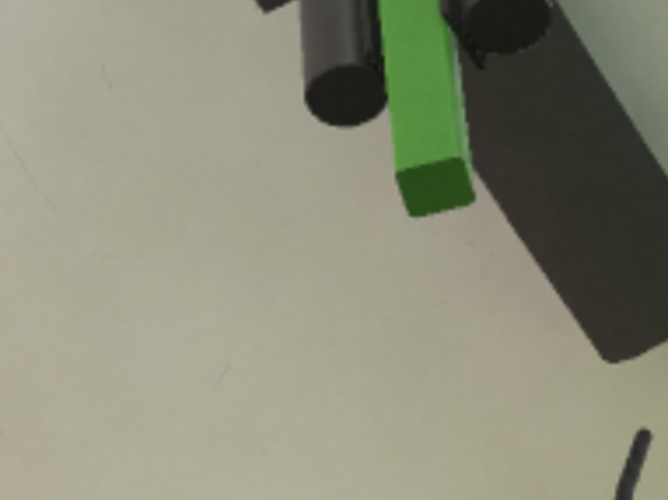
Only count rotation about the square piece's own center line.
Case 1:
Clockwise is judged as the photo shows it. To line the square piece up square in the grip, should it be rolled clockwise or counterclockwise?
counterclockwise
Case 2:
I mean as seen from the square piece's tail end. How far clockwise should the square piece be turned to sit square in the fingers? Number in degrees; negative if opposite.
14
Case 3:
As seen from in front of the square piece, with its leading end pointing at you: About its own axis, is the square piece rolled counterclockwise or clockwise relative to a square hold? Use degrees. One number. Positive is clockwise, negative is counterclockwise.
14
